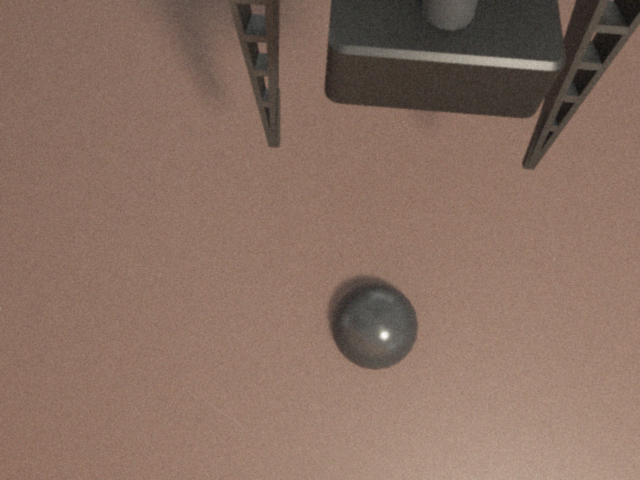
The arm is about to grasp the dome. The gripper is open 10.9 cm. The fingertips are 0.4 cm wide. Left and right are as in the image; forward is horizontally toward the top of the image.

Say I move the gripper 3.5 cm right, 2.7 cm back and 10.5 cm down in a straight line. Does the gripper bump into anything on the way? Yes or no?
Yes
